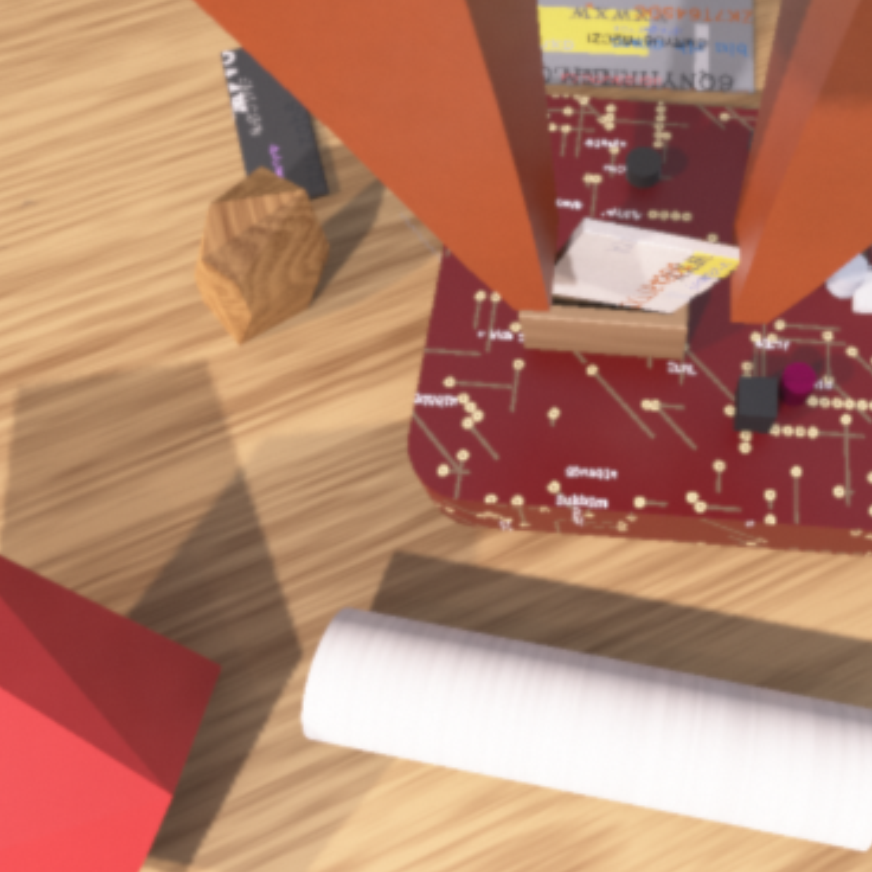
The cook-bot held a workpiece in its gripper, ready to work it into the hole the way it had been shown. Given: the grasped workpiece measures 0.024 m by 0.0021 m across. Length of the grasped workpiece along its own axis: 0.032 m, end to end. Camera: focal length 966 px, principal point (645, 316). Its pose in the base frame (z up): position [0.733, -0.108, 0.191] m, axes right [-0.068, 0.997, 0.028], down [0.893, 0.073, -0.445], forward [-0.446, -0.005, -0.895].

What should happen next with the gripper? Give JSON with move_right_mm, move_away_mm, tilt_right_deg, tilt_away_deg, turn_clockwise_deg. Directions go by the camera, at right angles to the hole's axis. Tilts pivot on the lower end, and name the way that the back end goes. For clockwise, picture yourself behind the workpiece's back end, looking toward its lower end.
{"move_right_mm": 0.0, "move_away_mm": 5.0, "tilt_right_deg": -16, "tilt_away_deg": 13, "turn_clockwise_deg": 1}

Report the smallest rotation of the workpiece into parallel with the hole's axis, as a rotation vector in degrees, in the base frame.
[18, -11, 0]

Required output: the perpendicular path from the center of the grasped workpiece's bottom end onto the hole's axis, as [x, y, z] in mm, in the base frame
[-5.0, -0.5, 0.0]

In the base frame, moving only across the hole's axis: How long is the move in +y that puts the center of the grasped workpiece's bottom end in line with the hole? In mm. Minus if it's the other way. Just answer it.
-0.5
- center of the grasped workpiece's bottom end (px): (604, 296)
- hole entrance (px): (605, 300)
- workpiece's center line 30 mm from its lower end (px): (662, 244)
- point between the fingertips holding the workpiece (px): (643, 272)
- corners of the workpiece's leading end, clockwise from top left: (536, 278), (671, 301), (670, 313), (535, 290)
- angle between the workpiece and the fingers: 18°
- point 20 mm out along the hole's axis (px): (603, 245)
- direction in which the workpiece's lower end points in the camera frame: [-0.31, 0.23, 0.92]
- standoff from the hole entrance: 11.4 mm
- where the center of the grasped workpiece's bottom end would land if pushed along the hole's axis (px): (605, 325)
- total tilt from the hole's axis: 21°
